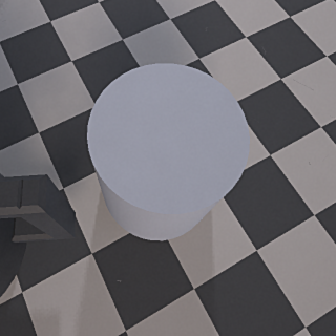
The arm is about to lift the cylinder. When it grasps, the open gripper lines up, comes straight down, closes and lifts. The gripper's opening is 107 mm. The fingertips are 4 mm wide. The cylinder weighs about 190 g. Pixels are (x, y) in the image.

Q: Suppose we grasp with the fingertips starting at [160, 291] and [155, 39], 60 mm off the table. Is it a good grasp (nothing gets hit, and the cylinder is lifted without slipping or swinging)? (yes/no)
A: yes
